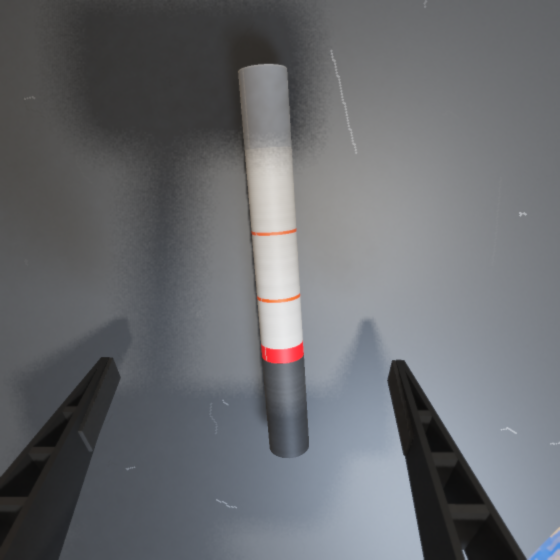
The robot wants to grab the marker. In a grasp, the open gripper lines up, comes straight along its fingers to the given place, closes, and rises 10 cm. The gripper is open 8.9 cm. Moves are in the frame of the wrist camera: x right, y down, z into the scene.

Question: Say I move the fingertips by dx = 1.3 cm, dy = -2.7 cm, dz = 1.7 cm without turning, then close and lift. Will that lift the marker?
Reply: Yes.
